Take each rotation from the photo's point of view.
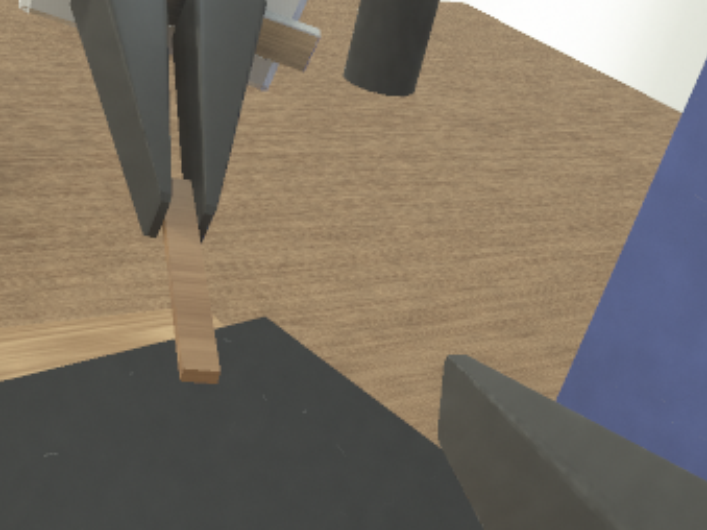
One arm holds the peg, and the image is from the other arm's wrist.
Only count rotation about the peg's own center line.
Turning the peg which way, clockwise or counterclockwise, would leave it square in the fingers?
clockwise
